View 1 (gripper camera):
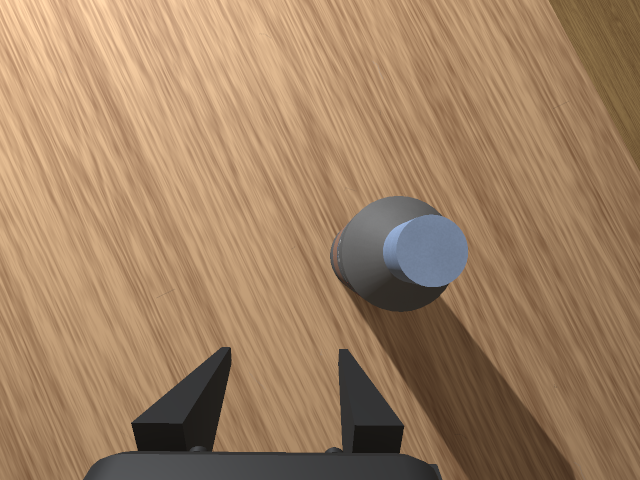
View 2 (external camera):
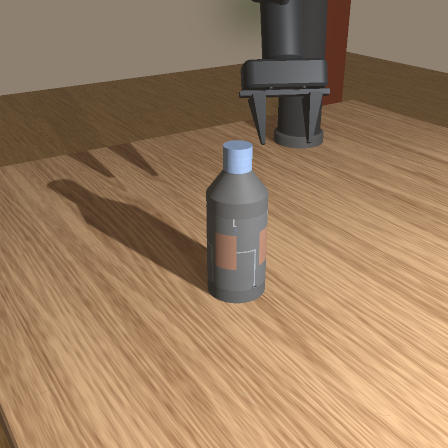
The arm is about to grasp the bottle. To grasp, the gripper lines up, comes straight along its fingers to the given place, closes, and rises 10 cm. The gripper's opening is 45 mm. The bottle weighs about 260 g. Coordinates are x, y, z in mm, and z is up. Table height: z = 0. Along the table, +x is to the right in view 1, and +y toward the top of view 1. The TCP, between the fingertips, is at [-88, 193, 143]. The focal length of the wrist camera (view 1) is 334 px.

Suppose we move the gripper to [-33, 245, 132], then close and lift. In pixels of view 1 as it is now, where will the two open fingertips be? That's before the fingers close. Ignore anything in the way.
[357, 233] and [453, 235]

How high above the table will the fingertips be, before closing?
132 mm

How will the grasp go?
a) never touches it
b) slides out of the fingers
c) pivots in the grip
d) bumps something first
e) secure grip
e

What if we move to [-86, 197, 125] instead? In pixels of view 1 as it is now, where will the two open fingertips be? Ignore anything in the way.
[242, 335] and [338, 337]

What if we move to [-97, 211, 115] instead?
[226, 302] and [315, 304]
